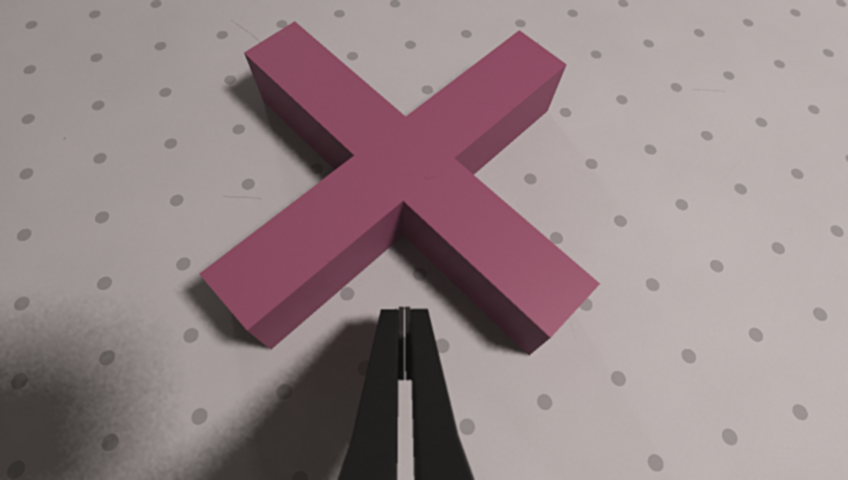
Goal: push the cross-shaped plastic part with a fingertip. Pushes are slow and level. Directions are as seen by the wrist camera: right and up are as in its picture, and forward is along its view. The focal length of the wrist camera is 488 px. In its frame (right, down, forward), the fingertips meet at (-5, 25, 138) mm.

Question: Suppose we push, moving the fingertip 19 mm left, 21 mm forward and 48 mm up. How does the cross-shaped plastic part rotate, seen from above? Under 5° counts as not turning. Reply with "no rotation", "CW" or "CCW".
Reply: CW
